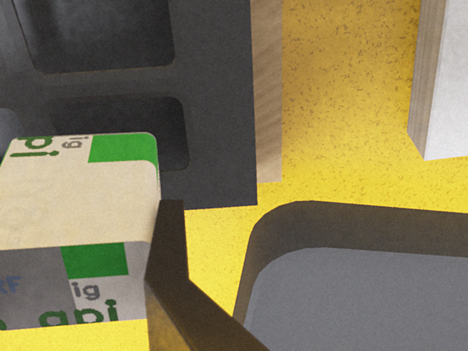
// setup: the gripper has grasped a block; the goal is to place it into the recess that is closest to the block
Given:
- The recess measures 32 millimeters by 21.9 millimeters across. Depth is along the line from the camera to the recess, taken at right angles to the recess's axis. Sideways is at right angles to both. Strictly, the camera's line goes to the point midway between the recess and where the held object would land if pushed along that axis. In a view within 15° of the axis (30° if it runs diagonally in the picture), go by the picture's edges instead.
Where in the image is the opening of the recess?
(122, 141)
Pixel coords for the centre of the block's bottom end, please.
(89, 173)
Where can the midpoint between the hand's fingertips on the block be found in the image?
(78, 249)
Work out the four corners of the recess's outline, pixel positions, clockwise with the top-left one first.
(44, 107), (180, 97), (191, 172), (69, 180)
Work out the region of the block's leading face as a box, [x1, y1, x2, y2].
[6, 131, 161, 211]
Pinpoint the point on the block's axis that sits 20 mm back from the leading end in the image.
(78, 235)
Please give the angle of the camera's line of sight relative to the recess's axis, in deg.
34.4
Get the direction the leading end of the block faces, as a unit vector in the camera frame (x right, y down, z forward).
[-0.12, -0.61, 0.79]
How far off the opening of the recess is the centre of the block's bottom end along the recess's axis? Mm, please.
12.7 mm
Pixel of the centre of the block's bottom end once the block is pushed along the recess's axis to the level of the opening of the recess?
(100, 142)
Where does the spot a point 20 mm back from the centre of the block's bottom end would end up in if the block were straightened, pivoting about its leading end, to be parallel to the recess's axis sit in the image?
(69, 235)
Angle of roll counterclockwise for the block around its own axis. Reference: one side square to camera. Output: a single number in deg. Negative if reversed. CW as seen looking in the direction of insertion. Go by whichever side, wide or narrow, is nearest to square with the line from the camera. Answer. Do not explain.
16.9
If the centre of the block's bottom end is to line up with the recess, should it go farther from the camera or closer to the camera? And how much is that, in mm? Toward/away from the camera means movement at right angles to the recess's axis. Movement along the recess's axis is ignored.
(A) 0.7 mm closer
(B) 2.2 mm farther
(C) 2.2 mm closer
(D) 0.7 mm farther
C
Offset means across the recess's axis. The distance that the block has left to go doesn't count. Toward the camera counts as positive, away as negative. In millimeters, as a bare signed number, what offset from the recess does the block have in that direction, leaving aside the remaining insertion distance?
-2.2
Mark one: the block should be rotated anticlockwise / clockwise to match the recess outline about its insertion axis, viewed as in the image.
anticlockwise
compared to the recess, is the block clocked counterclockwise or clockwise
clockwise
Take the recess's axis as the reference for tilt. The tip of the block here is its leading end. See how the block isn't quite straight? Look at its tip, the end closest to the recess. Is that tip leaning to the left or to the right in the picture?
Left
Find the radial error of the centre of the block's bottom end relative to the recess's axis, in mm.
5.4
